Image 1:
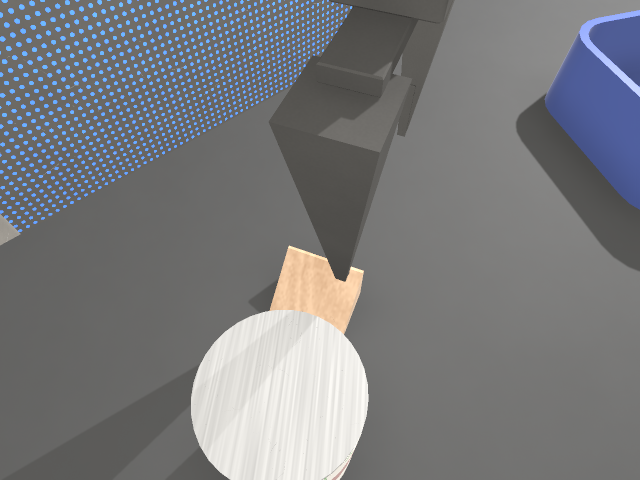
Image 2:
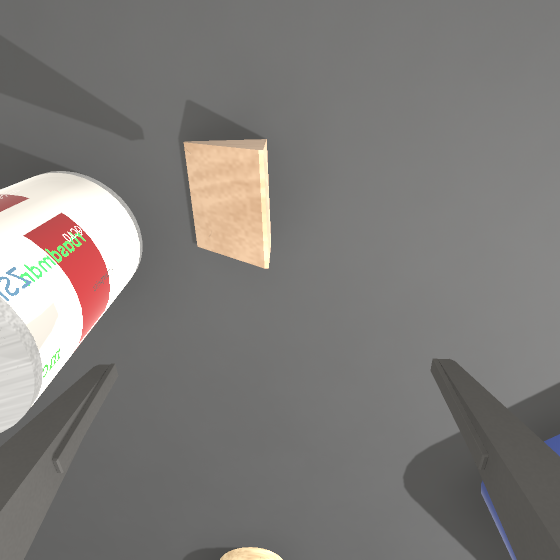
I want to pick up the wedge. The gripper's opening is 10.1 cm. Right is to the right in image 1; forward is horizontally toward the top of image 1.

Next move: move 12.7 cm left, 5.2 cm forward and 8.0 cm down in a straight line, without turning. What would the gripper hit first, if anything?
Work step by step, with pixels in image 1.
Path of the gripper's tip: [375, 196] to [194, 210]
Height above the table: 11.0 cm to 2.9 cm
Nothing is in the way.
Answer: Nothing
